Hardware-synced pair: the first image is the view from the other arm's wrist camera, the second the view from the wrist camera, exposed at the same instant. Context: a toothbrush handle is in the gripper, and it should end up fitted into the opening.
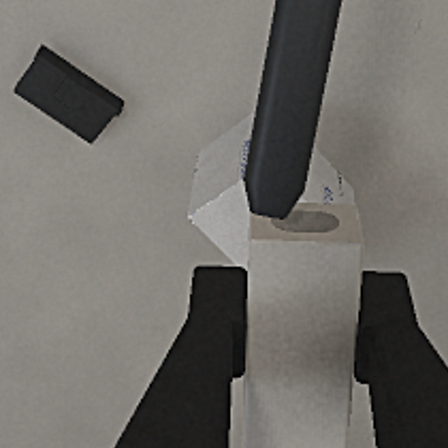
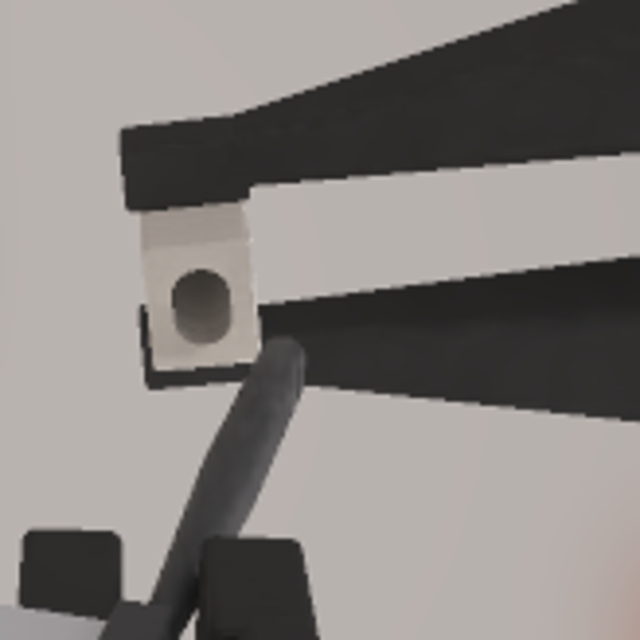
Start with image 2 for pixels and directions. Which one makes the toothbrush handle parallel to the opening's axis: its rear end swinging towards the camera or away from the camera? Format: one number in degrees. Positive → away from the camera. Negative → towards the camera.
9

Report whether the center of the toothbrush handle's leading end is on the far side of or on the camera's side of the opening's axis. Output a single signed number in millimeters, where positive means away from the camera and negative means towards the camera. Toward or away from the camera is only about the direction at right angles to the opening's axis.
5.9

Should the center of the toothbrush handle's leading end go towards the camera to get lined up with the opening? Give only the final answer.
Yes

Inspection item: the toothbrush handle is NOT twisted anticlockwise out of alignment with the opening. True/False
True

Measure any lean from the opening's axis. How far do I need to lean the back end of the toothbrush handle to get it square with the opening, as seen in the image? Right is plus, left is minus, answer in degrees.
11°

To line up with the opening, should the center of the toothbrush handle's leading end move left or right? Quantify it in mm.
Left, 8.4 mm

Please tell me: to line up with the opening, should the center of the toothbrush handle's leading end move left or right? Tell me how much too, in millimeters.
Left, 8.4 mm
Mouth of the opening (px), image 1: (305,221)
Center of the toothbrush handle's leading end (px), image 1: (268,214)
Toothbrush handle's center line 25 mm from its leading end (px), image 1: (304,21)
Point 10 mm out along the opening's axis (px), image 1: (308,155)
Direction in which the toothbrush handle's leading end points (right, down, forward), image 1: [-0.16, 0.96, 0.24]
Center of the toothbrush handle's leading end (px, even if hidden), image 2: (286,360)
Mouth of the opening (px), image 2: (202,307)
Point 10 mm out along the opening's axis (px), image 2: (206,342)
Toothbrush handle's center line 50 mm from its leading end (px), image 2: (210,521)
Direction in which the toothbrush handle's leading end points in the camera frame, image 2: [0.32, -0.28, 0.91]
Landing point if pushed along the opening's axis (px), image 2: (282,341)
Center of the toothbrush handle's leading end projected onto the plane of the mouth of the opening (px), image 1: (266,250)

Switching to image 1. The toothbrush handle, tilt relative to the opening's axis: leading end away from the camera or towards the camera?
Towards

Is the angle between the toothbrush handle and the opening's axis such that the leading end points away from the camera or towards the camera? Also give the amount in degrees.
Towards, 12°
